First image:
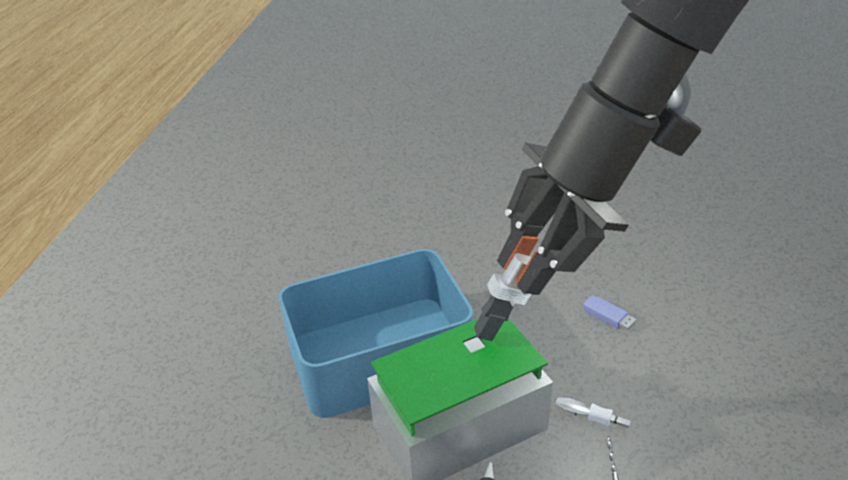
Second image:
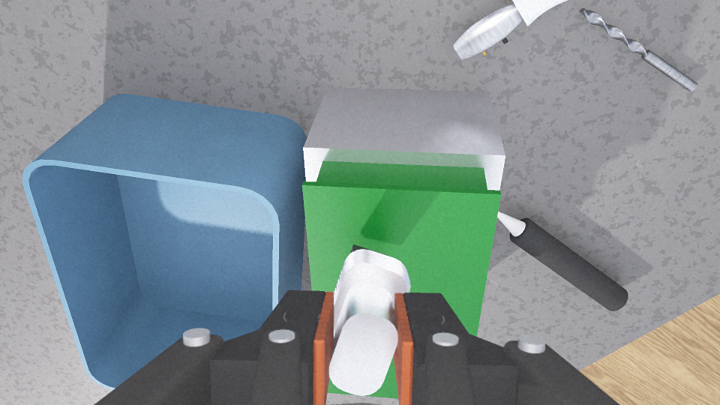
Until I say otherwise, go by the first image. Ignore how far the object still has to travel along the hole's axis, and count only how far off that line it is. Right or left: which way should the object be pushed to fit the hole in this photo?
It should be pushed to the left.
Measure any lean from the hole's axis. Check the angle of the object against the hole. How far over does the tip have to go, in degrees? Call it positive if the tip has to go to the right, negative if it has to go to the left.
+25°
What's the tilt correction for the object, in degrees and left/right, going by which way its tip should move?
25° right
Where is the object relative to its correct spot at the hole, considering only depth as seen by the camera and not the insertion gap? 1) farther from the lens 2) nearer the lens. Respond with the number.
1
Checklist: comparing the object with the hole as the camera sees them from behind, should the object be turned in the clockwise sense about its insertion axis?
No
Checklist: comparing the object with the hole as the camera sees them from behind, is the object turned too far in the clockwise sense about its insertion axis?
Yes
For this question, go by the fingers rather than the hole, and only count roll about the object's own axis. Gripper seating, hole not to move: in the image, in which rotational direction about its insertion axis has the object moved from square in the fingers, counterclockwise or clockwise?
Clockwise
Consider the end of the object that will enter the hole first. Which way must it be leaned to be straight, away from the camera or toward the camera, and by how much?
Away from the camera, 10°
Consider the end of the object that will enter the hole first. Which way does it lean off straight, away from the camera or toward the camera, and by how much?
Toward the camera, 10°
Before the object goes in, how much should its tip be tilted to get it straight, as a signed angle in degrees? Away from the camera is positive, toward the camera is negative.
+10°
